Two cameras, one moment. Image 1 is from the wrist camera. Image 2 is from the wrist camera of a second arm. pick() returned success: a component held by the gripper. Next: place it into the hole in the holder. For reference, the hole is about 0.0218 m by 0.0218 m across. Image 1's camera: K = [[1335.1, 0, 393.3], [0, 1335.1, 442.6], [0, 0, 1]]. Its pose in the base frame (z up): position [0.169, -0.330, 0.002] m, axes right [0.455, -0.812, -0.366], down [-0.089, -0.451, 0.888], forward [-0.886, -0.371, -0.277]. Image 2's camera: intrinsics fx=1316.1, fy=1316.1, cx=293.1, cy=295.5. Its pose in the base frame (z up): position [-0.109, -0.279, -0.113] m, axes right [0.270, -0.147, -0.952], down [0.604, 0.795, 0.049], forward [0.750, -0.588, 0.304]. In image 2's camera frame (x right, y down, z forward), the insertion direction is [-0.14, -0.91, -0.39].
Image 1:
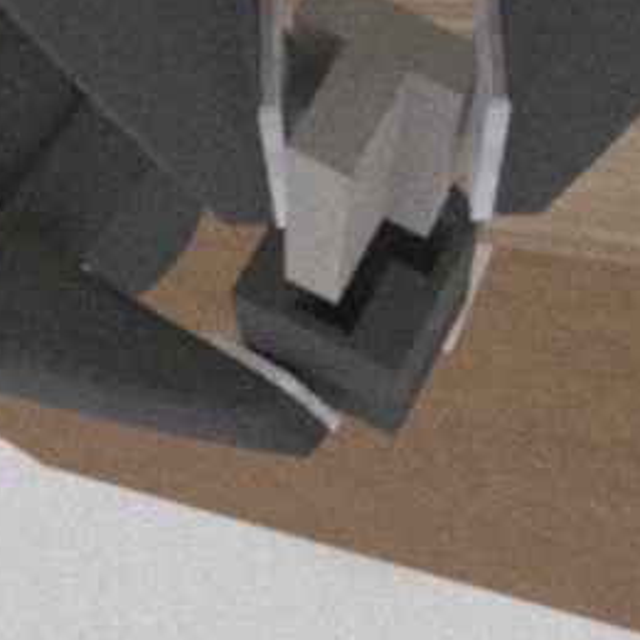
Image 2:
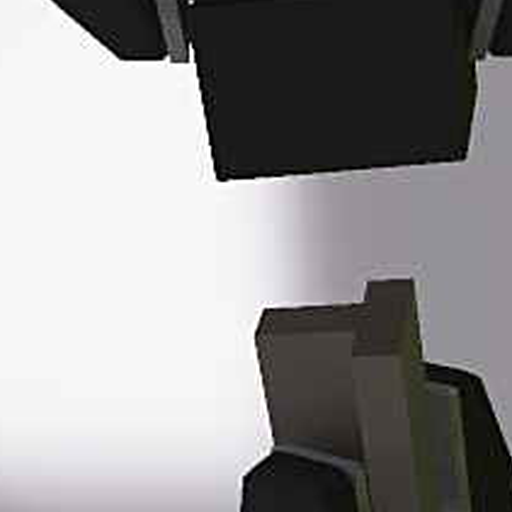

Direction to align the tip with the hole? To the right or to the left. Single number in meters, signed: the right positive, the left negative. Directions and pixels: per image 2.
+0.0058
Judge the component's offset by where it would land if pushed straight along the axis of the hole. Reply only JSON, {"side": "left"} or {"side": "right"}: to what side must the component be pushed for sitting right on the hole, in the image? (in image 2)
{"side": "right"}
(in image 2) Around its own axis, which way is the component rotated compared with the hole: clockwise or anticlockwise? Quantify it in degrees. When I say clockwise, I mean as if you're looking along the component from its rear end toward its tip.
Anticlockwise, 0.4 deg
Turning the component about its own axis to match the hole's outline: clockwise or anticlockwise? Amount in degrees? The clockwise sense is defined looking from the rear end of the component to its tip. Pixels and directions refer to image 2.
Clockwise, 0.4 deg
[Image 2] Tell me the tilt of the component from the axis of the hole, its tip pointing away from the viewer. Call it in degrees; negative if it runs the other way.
-4.9
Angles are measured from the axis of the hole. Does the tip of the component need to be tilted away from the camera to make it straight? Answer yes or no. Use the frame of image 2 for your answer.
yes
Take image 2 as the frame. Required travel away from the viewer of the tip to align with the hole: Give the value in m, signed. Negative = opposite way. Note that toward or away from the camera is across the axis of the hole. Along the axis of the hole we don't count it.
-0.0036
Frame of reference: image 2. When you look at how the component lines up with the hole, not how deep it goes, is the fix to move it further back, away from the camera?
No
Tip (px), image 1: [345, 226]
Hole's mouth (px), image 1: [355, 255]
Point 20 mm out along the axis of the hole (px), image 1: [352, 193]
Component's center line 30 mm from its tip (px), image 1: [358, 118]
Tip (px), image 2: [331, 318]
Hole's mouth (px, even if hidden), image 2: [355, 134]
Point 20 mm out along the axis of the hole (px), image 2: [375, 291]
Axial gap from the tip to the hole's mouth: 0.0244 m
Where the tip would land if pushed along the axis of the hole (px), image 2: [304, 133]
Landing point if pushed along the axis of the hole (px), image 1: [350, 298]
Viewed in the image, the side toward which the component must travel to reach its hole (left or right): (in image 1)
Right
